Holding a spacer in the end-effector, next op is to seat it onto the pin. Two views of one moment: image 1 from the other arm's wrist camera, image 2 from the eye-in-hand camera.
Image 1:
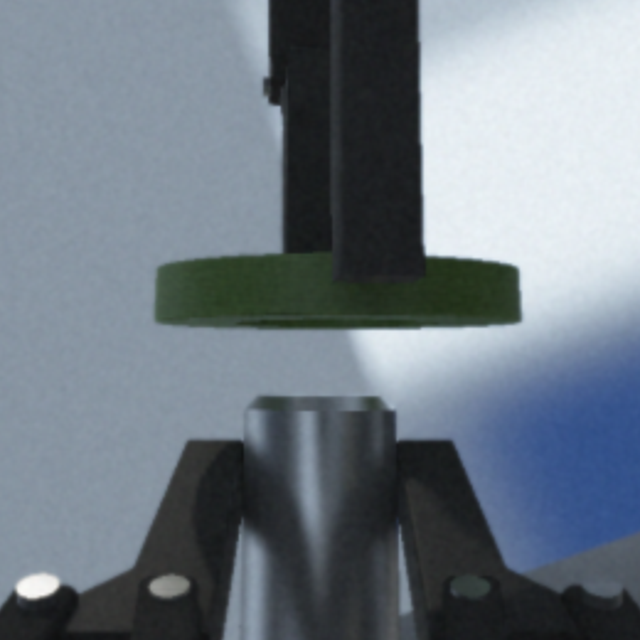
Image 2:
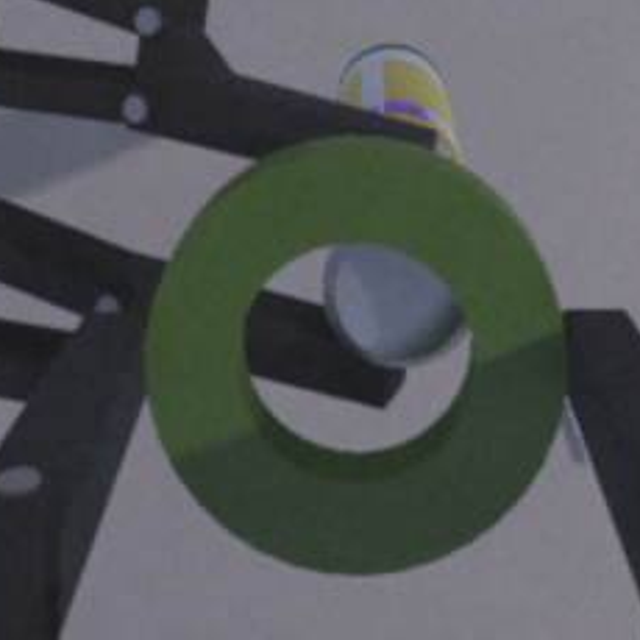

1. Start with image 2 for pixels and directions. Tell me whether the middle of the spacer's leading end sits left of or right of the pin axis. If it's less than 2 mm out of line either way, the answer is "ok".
left
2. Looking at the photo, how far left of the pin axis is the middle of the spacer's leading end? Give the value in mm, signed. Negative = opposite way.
6.7
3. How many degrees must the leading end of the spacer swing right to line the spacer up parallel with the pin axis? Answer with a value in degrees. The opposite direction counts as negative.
0
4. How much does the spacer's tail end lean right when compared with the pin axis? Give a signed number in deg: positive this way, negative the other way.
0
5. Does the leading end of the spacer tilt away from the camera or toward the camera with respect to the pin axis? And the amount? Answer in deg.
0 degrees
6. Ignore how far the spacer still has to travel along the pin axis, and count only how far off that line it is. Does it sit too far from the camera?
Yes.
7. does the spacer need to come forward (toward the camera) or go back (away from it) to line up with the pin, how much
forward, 1.9 mm
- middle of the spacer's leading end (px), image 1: [337, 323]
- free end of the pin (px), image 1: [320, 395]
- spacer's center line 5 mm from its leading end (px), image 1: [337, 291]
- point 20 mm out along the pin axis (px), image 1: [320, 269]
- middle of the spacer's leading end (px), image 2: [356, 337]
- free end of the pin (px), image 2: [401, 293]
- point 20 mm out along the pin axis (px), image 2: [404, 351]
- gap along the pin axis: 10.9 mm
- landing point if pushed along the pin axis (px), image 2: [358, 306]
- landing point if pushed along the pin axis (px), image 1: [338, 396]
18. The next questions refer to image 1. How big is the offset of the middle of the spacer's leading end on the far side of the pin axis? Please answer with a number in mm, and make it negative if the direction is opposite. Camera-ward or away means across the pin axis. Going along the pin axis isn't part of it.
-6.3
